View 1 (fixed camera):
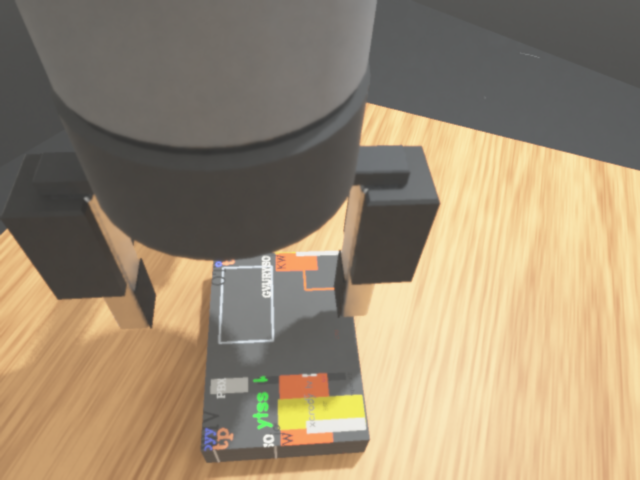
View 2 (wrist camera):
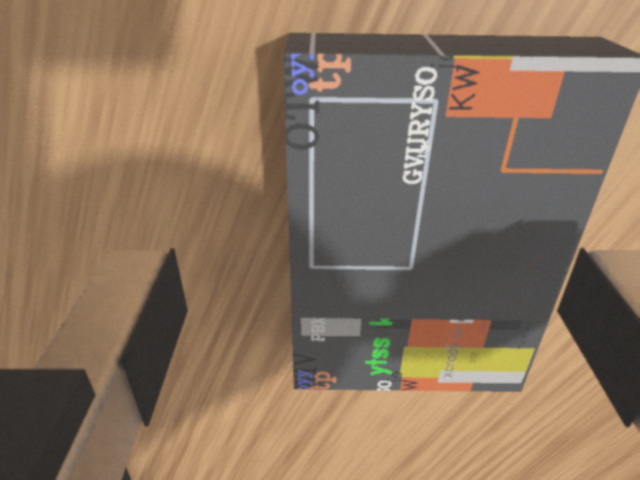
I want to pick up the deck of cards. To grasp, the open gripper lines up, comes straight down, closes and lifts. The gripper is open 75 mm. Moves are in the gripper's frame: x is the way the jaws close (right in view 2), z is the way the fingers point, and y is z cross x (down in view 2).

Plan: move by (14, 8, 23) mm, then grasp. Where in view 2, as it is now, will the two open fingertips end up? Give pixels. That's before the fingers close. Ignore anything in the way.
(269, 246) and (575, 246)

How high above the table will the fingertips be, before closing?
10 mm

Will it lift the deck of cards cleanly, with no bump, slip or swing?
Yes
